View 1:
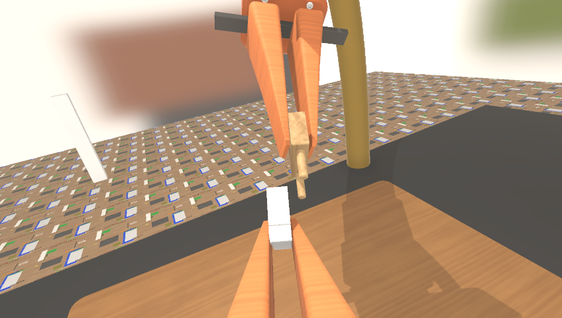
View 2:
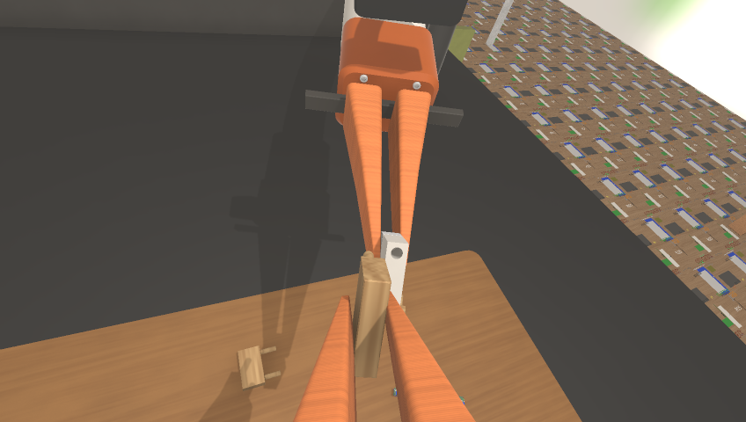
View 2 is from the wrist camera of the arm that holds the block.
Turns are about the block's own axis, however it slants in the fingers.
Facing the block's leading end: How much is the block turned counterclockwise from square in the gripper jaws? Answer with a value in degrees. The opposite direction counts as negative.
12
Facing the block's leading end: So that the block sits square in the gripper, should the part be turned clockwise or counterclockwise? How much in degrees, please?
clockwise, 12°
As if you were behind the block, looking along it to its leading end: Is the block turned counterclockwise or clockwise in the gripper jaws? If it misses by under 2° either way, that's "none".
clockwise
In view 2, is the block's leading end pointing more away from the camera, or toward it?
away
